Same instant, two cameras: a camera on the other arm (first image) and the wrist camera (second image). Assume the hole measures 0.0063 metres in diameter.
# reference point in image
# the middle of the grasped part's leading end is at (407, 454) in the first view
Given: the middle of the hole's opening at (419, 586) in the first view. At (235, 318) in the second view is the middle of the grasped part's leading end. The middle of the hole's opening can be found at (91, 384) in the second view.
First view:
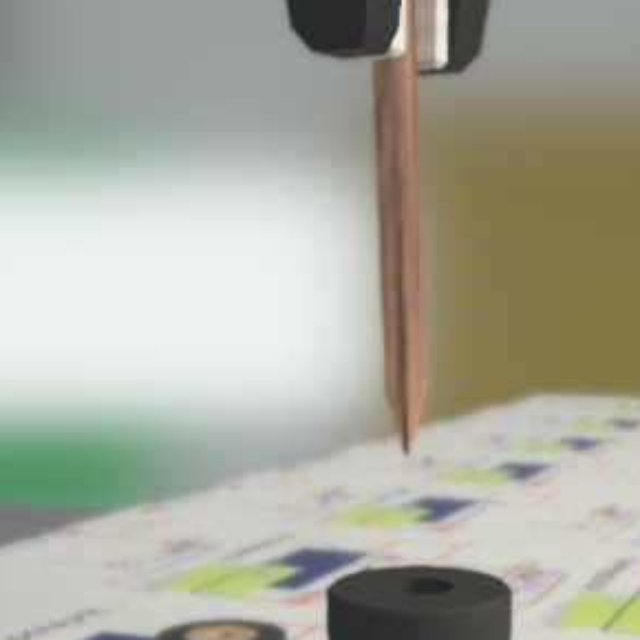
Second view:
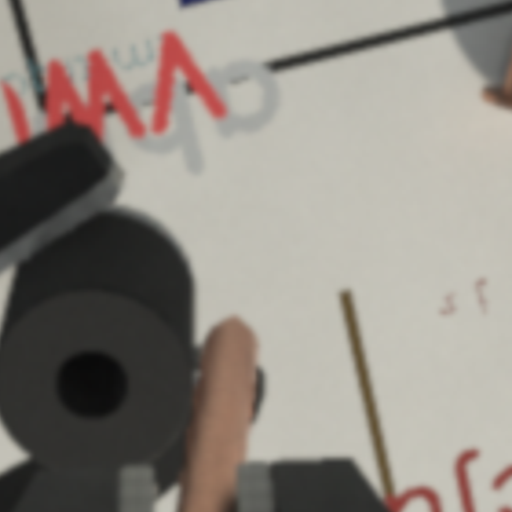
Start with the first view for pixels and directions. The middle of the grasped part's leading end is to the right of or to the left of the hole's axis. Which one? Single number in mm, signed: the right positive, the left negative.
-1.2
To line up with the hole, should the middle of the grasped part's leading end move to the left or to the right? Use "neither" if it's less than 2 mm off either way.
neither
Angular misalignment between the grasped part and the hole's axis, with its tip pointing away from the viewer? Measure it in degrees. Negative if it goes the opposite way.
3.0
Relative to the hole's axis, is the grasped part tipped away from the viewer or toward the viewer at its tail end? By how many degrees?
toward, 3.0°
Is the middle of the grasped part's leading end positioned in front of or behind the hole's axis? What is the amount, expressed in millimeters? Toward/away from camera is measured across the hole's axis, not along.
behind, 15.3 mm
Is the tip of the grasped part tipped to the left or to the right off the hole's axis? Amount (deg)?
right, 1.8°
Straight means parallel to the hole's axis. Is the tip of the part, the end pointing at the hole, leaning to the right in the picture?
Yes
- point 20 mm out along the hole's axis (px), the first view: (419, 366)
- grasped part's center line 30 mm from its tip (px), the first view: (395, 130)
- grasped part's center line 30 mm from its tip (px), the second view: (213, 470)
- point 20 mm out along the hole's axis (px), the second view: (79, 479)
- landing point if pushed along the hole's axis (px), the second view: (233, 278)
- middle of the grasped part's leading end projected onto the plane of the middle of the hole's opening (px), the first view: (407, 550)
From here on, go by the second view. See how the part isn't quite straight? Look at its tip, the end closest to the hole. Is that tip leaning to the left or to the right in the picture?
Right
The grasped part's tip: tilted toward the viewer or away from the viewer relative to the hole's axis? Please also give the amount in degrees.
toward, 0.4°
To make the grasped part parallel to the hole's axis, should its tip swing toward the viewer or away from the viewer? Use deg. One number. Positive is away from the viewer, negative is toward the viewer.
0.4
